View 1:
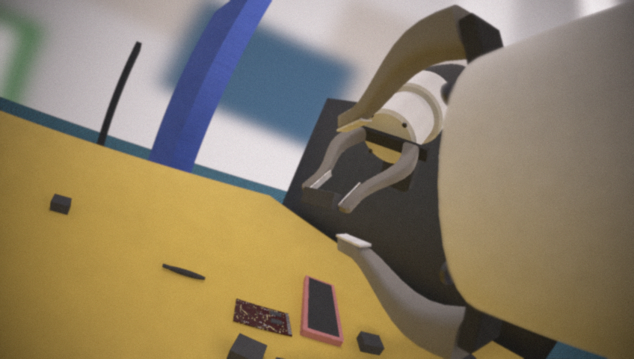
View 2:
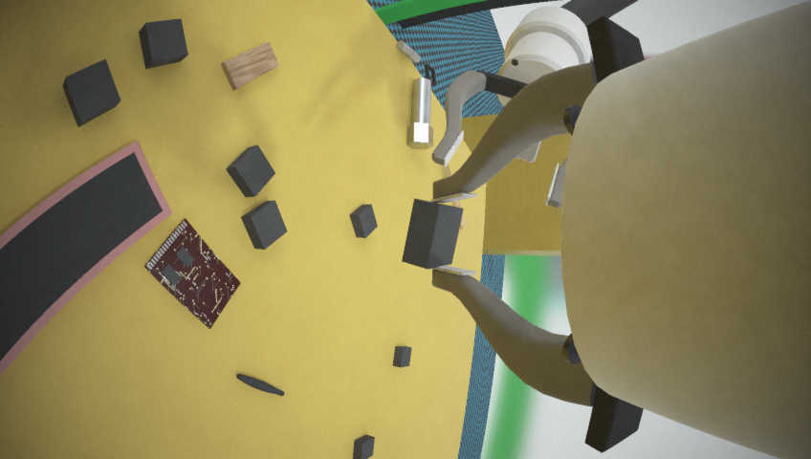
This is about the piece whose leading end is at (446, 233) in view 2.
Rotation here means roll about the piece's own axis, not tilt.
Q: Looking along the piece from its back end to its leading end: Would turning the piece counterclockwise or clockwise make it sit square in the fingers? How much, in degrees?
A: 12° counterclockwise
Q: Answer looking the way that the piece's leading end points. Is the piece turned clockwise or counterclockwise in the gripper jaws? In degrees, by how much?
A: 12° clockwise
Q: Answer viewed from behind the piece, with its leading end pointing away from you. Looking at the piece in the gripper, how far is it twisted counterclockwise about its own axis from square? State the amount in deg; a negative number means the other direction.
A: -12
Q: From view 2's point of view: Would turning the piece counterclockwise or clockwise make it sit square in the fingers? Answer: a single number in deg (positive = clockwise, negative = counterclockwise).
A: -12
